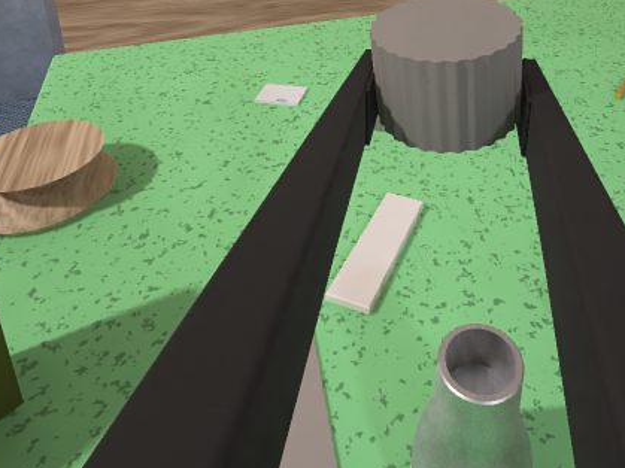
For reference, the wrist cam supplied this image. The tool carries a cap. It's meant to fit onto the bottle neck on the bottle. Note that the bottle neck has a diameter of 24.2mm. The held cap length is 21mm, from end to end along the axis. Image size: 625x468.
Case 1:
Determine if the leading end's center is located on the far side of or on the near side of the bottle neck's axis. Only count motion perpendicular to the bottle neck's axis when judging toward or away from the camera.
Near side
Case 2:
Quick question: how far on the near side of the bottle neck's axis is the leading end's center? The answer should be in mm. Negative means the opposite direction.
6.7
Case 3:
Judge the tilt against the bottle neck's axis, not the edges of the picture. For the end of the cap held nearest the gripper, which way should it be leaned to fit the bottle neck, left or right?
right
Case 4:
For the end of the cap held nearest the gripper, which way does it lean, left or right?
left
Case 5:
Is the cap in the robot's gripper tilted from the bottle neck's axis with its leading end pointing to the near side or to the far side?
Far side
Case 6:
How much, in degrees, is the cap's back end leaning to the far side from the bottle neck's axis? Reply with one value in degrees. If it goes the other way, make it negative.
-4
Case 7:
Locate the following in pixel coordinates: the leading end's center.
(449, 107)
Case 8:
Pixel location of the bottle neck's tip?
(480, 360)
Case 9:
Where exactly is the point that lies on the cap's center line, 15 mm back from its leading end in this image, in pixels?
(446, 47)
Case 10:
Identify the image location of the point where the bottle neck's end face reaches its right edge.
(522, 366)
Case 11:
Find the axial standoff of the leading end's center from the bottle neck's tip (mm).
83.1
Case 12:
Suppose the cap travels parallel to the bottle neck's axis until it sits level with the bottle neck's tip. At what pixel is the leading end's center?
(434, 375)
